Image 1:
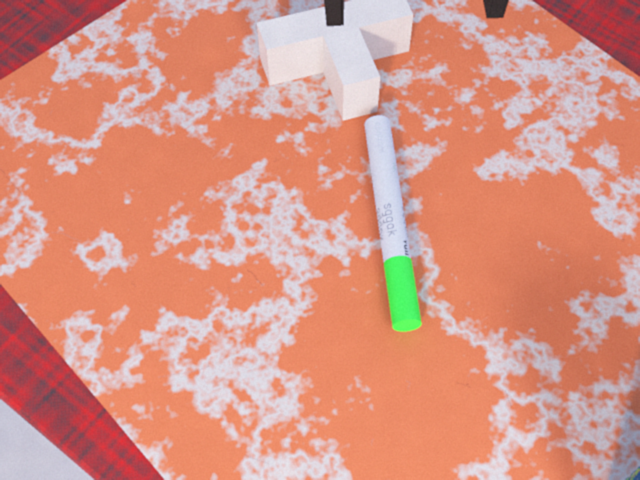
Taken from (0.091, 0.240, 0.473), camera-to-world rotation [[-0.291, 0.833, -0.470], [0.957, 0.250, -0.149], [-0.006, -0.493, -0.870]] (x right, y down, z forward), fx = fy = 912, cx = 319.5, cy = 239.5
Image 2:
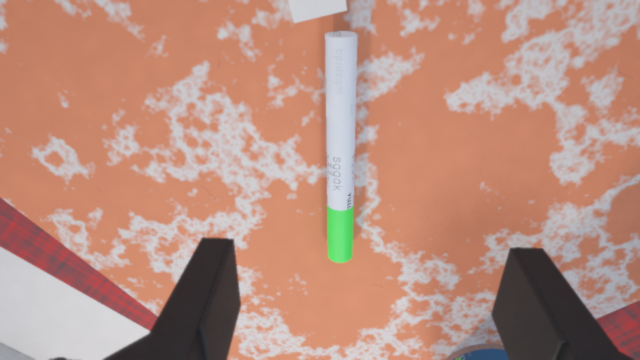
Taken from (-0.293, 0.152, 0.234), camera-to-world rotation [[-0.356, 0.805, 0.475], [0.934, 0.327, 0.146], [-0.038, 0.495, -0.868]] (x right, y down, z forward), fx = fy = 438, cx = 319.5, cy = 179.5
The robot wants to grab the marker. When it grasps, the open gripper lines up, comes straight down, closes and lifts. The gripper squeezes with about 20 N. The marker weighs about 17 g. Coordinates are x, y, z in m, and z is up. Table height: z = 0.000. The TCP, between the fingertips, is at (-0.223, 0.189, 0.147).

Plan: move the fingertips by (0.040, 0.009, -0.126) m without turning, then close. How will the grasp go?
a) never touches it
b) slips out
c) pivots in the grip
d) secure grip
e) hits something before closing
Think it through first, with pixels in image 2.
Open fingertips: (280, 174) and (402, 178)
Their height above the table: 0.021 m
Way in: clear.
Between the pads: nothing. They close 0.005 m short of it.
Answer: a

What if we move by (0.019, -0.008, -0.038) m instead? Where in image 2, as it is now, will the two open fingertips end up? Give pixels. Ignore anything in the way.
(224, 232) and (416, 238)

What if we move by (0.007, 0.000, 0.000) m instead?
(231, 290) and (485, 299)

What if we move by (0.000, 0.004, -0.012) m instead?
(260, 249) and (499, 257)

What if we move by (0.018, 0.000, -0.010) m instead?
(229, 291) and (455, 299)
